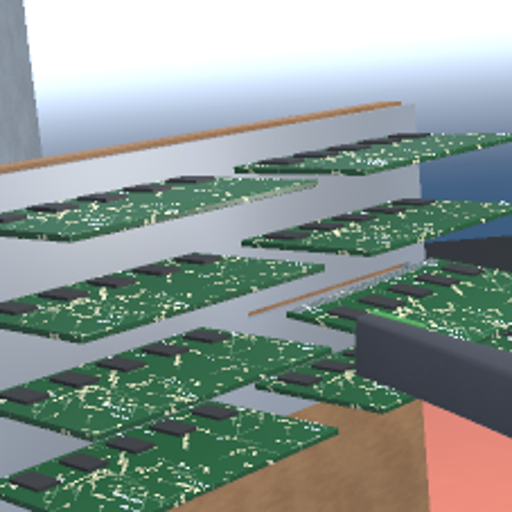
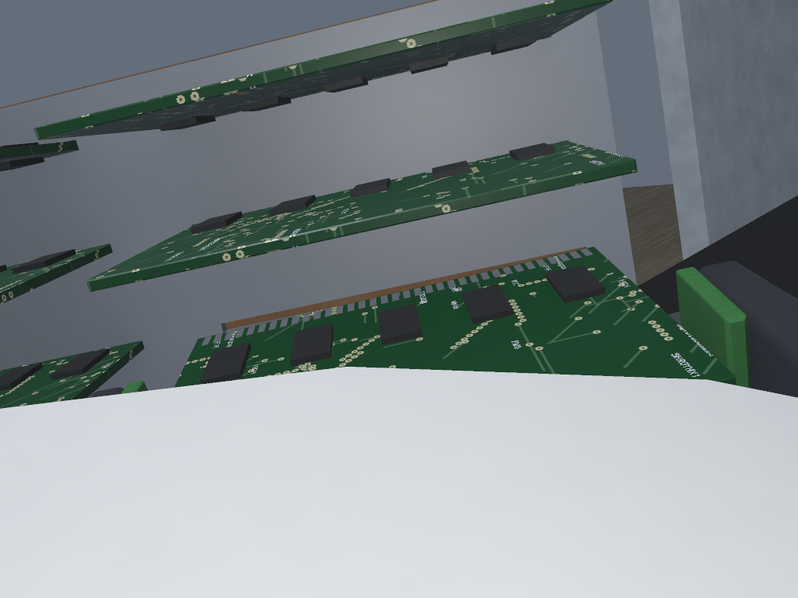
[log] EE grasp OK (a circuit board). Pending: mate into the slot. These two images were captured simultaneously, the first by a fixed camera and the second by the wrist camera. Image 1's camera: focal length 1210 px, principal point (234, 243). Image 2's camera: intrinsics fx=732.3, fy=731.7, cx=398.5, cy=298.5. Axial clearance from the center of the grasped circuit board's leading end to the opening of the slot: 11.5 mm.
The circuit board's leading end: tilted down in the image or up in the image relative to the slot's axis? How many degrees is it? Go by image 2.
up, 6°
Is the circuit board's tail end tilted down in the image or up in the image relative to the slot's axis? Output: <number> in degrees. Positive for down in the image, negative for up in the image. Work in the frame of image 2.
6
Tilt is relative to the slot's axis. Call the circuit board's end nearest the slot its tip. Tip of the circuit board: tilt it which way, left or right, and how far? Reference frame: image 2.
6° to the right
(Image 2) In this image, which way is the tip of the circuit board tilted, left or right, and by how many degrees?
Left, 6 degrees
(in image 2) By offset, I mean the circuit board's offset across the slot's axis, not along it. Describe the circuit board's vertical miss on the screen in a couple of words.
Too far up
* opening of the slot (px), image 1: (334, 288)
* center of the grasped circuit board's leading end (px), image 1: (364, 285)
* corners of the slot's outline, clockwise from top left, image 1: (250, 311), (407, 261), (407, 268), (251, 318)
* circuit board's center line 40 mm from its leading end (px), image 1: (487, 311)
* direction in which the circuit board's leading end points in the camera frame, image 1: [-0.75, -0.15, 0.64]
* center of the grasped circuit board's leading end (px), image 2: (395, 296)
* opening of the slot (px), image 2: (400, 290)
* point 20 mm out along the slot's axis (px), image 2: (396, 320)
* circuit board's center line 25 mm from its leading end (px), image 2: (405, 356)
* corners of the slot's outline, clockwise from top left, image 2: (226, 322), (580, 247), (582, 257), (228, 332)
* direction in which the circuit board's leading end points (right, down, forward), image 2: [-0.06, -0.35, 0.94]
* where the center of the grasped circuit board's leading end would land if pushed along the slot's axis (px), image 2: (398, 281)
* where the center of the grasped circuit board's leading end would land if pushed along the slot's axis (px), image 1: (333, 282)
